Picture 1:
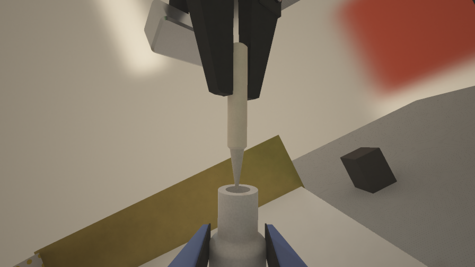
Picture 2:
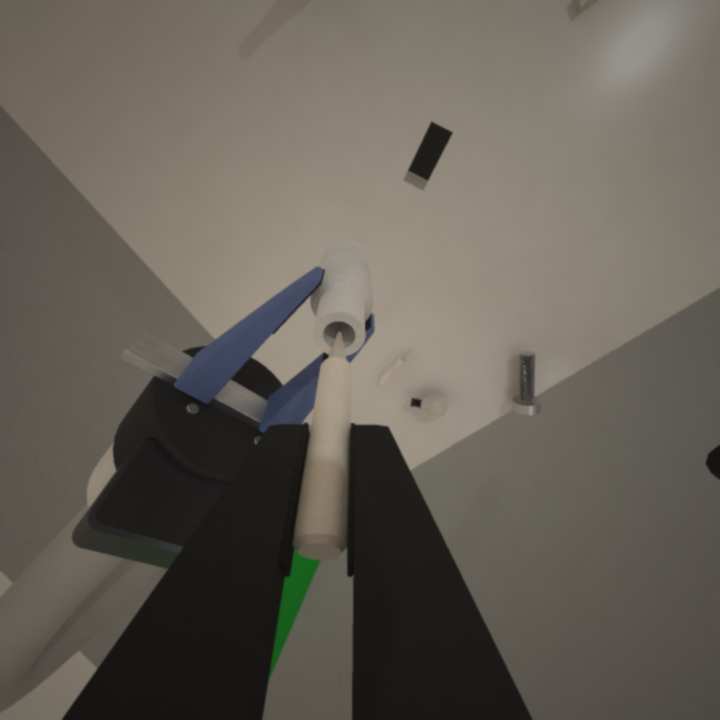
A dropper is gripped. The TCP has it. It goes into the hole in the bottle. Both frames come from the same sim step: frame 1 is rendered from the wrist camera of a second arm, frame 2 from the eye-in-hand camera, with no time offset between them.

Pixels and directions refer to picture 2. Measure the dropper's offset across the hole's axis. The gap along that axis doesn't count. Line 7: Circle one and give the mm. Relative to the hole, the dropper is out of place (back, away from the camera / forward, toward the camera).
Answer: Forward, toward the camera, 1.0 mm
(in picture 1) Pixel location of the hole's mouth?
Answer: (238, 189)
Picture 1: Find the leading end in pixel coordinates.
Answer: (236, 188)
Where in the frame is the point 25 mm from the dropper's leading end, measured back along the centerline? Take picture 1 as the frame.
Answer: (237, 130)
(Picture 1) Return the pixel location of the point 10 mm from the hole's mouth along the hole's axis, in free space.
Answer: (238, 165)
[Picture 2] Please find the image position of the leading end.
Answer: (339, 333)
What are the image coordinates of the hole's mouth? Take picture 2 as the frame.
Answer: (339, 335)
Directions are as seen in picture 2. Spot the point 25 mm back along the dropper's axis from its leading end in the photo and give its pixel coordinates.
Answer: (334, 386)
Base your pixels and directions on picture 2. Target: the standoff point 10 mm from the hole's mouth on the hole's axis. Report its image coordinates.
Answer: (337, 353)
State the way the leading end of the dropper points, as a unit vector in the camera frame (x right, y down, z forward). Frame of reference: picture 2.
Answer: [-0.01, -0.62, 0.79]
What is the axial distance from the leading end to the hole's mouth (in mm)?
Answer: 0.2
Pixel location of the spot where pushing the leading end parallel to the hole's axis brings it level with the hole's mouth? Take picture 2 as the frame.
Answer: (339, 333)
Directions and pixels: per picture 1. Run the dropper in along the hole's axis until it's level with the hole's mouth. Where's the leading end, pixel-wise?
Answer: (236, 188)
